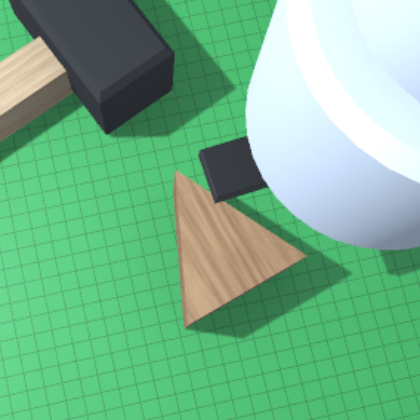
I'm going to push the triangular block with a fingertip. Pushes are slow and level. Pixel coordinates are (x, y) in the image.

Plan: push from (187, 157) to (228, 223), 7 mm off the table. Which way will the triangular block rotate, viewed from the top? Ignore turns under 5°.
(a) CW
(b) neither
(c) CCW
b
